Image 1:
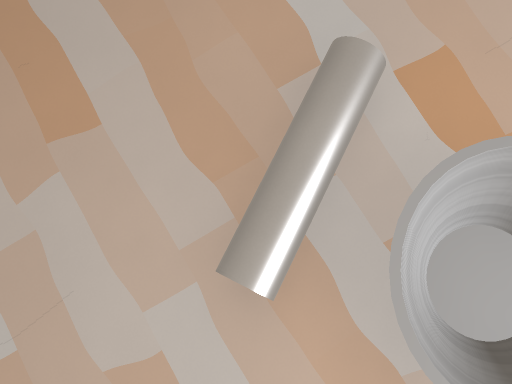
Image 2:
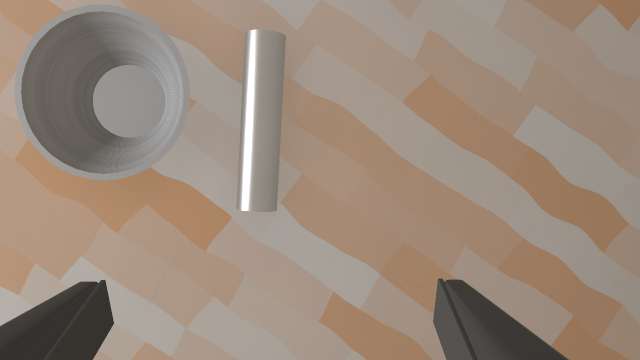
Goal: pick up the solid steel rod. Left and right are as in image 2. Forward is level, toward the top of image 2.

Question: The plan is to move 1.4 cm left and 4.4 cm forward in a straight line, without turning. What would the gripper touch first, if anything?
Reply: Nothing
